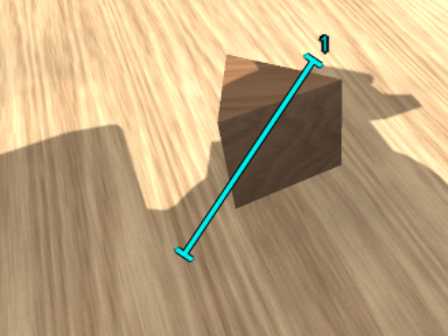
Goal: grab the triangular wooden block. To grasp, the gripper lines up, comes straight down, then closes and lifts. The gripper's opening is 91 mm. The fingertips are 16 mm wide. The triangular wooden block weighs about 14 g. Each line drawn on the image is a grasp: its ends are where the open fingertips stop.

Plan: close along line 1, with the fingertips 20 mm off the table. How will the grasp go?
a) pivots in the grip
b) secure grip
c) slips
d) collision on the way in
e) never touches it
b
